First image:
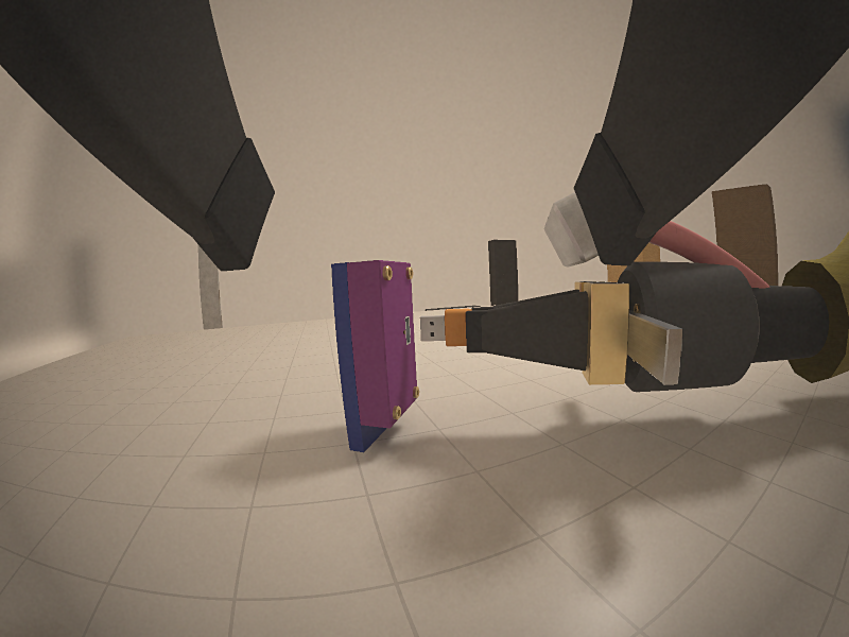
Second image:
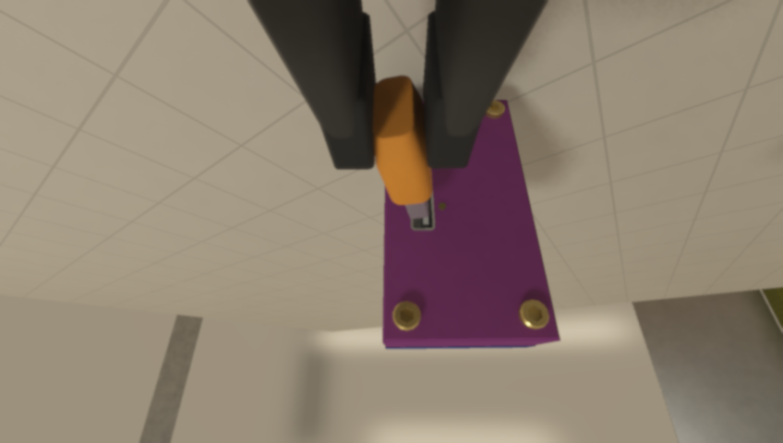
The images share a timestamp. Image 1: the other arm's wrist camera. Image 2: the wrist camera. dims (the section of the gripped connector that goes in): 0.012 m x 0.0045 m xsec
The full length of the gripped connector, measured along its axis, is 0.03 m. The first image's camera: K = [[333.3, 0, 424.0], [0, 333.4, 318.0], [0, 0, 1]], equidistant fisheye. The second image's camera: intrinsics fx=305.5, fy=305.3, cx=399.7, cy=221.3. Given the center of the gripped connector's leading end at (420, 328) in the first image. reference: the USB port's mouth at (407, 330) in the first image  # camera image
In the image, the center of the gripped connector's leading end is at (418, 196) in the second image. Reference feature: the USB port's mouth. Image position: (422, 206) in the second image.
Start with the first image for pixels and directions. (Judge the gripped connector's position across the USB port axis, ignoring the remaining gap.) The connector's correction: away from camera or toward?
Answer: Toward the camera.

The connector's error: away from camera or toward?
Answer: Away from the camera.

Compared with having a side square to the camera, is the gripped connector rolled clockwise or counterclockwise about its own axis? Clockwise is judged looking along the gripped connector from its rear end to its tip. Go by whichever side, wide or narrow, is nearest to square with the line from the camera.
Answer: Counterclockwise

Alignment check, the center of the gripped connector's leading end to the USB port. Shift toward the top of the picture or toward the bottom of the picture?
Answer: Down

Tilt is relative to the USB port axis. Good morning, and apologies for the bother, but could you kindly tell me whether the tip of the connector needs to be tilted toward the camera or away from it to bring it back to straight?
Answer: Away

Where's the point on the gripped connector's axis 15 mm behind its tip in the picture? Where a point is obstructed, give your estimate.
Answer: (451, 327)

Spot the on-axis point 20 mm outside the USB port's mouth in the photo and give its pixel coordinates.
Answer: (447, 330)

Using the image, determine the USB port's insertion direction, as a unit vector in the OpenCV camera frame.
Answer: [-0.96, 0.01, 0.29]

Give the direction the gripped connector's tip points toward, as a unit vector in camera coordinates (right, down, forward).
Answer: [-0.99, 0.03, 0.11]

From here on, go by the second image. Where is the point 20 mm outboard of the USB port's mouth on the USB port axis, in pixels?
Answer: (427, 160)

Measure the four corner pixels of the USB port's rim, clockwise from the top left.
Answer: (412, 186), (430, 186), (432, 228), (413, 228)

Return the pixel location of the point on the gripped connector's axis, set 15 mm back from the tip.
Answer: (408, 159)

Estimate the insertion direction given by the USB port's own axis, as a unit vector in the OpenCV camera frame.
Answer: [0.01, 0.43, 0.90]

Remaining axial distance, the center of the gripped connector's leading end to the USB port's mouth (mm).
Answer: 6.5 mm

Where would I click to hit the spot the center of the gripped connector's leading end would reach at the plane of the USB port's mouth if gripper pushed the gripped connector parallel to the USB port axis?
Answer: (417, 209)

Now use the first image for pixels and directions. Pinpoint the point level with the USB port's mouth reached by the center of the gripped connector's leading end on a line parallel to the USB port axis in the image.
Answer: (408, 328)

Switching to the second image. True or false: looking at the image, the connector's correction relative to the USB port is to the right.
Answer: True

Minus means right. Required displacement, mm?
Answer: -1.1 mm

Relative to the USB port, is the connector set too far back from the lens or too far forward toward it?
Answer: Too far forward toward the lens, 0.8 mm.

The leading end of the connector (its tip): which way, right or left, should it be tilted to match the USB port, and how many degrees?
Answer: Left, 11°
